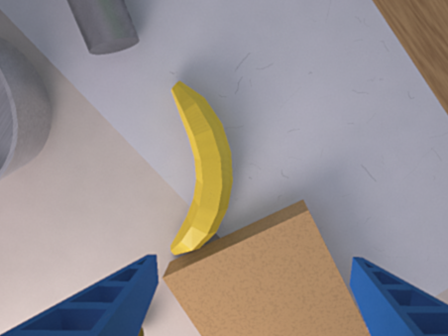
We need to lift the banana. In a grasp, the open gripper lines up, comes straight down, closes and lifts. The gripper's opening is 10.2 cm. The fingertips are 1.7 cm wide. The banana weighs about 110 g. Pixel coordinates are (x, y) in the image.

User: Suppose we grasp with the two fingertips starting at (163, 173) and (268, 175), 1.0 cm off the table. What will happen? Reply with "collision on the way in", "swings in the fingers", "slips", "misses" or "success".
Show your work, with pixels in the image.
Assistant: Way in: clear.
The fingers overlap it by 2.0 cm from their tips.
Width at the pads: 3.6 cm
Once gripped, the pads press on it head-on.
Weight: about 110 g
Center of mass: (204, 178), 1.0 cm horizontally from the middle of where it's gripped
The pads can hold that.
Answer: success
